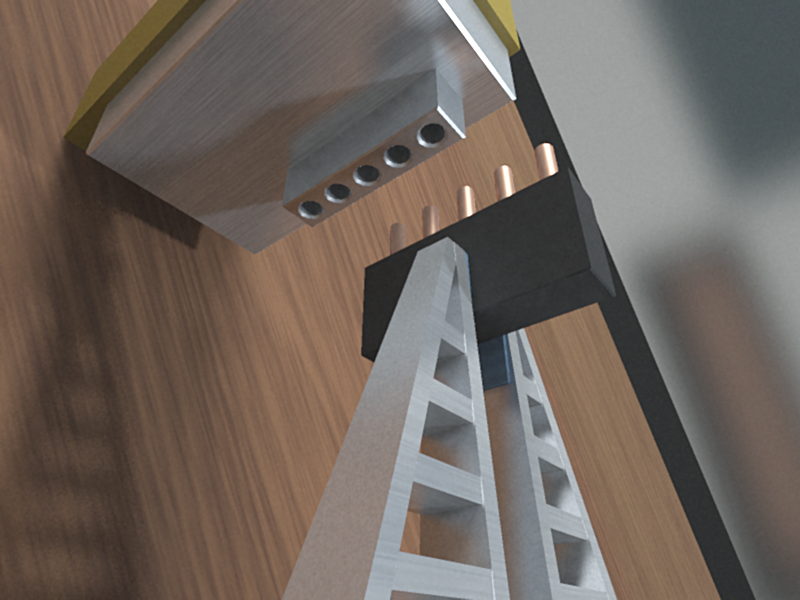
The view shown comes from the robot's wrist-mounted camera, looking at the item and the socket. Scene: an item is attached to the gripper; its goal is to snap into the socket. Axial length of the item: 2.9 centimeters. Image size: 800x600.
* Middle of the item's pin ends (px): (464, 192)
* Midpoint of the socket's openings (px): (367, 175)
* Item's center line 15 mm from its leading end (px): (470, 256)
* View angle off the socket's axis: 44°
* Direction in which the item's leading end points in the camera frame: [0.00, -0.84, 0.54]
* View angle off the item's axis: 46°
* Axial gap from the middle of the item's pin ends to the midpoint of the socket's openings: 7.8 mm
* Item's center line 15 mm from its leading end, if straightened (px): (470, 256)
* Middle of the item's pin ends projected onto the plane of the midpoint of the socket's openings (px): (462, 163)
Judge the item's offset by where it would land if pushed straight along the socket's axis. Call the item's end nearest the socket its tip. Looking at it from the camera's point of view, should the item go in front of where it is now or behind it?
behind
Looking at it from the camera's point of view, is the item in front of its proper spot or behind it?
front
